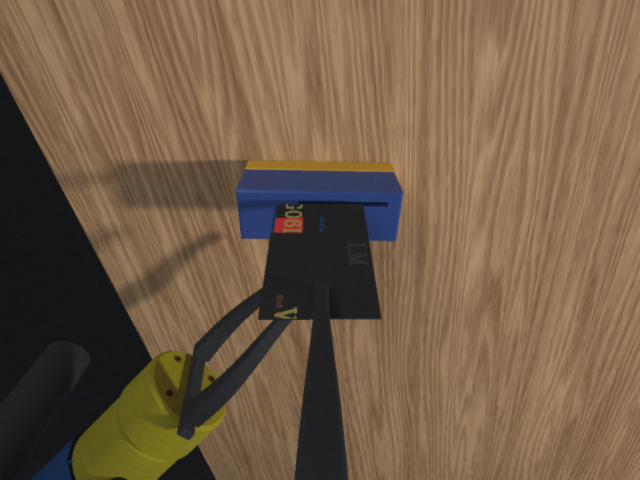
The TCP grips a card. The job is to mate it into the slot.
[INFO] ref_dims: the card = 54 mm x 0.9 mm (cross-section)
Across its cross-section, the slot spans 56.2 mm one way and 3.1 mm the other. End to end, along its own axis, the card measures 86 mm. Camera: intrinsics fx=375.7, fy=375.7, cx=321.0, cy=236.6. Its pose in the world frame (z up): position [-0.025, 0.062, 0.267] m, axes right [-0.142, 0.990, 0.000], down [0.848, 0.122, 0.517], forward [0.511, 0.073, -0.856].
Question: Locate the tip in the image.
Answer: (319, 204)
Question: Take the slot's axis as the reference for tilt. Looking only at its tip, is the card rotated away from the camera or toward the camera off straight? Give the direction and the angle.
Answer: Toward the camera, 9°
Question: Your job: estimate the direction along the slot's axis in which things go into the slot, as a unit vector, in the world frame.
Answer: [0.00, 0.00, -1.00]
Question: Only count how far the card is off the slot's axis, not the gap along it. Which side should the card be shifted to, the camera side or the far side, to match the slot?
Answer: The far side, 3 mm.
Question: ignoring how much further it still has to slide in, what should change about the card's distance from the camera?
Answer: make it farther
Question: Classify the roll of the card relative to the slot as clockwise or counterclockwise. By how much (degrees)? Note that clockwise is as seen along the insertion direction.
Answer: Counterclockwise, 1°
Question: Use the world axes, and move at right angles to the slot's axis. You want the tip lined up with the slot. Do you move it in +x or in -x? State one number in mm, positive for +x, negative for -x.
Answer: 0
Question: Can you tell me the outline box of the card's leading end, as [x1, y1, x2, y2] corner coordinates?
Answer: [277, 203, 361, 205]
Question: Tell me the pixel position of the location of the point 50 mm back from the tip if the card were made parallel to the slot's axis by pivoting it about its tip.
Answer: (318, 249)
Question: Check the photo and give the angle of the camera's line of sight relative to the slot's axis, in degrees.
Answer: 26°
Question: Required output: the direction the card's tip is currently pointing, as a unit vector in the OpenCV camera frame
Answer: [-0.01, -0.65, 0.76]
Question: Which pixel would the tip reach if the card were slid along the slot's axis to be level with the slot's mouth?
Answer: (319, 200)
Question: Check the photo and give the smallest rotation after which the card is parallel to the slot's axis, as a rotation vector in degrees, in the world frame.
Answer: [2, -9, 0]
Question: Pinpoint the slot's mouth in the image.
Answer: (343, 203)
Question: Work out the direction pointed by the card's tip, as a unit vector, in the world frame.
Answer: [-0.16, -0.03, -0.99]
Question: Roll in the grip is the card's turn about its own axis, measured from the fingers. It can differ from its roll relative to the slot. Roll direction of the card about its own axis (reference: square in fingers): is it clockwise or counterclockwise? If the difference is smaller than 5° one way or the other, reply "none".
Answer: none
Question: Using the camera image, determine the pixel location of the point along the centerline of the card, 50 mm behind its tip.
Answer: (319, 261)
